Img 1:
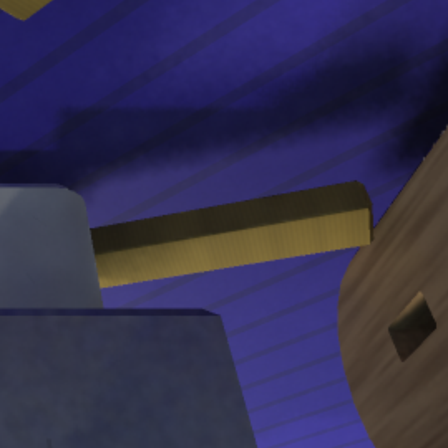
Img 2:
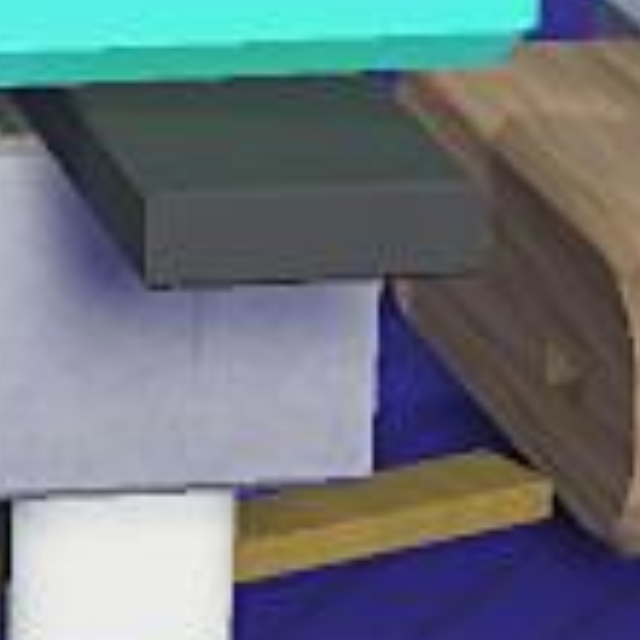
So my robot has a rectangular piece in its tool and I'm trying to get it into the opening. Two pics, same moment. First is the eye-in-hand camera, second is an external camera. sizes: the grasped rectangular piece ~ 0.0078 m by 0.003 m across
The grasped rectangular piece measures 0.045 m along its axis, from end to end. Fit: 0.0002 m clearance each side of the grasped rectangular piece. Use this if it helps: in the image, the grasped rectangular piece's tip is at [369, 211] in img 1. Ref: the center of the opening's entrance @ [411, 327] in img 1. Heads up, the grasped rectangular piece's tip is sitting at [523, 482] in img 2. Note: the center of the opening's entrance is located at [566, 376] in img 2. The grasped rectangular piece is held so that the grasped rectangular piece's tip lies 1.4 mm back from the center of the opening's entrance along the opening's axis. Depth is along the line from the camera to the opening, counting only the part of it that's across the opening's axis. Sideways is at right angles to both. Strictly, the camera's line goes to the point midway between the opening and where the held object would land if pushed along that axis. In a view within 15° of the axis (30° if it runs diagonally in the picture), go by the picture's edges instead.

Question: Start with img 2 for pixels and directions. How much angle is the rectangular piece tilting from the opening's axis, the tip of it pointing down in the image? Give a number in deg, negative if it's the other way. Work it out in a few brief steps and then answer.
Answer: Tip at [523, 482]
20 mm back along its center line: [295, 529]
If it were straight, that would be at [253, 493]
The difference has a component of 36.3 px down in the image
At about 13.63 px/mm, that's 36.3 / 13.63 = 2.7 mm
Its tail end leans asin(2.7 / 20) = 8° that way, so its tip points up in the image
Answer: -8
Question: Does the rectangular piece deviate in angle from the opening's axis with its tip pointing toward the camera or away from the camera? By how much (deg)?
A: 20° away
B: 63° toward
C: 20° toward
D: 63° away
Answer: A
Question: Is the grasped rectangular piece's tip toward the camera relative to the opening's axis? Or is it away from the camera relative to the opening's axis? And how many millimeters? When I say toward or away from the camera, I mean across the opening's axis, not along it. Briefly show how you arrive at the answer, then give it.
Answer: Img 2: tip at [523, 482], opening at [566, 376]
Img 1: tip at [369, 211], opening at [411, 327]
Let g be the gap along the axis, d the offset away from img 2's camera, and s the offset downward in img 2
s ≈ 7.6 mm
In img 2 it looks 3.4 mm out along the axis: 0.96 g + 0.29 d = 3.4
In img 1 it looks -10.4 mm across the axis (down is positive): -0.69 d - 0.72 s = -10.4
Solving: g = 1.4 mm, d = 7.1 mm
Answer: away, 7.1 mm
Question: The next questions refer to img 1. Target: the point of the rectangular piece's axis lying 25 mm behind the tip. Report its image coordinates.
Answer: [117, 255]
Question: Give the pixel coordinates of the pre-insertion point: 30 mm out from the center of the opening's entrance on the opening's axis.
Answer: [90, 327]
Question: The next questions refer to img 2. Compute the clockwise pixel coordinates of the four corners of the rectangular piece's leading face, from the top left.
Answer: [493, 453], [554, 482], [553, 511], [492, 481]
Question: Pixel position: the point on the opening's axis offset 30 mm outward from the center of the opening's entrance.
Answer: [153, 394]
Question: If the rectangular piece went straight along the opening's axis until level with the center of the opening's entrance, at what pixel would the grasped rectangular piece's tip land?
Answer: [542, 481]
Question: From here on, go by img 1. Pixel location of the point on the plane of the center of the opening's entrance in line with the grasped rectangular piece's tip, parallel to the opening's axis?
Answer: [383, 211]
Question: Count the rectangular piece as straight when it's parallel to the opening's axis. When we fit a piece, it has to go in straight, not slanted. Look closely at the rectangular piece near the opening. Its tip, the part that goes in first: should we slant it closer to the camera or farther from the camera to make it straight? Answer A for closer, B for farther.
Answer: B
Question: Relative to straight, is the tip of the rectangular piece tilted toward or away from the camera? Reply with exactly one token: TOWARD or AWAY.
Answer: TOWARD
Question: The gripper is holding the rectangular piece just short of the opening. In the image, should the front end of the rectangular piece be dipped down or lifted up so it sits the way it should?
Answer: down
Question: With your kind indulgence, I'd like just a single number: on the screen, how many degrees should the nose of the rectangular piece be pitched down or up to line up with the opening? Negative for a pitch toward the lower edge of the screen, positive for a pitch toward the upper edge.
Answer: -9°
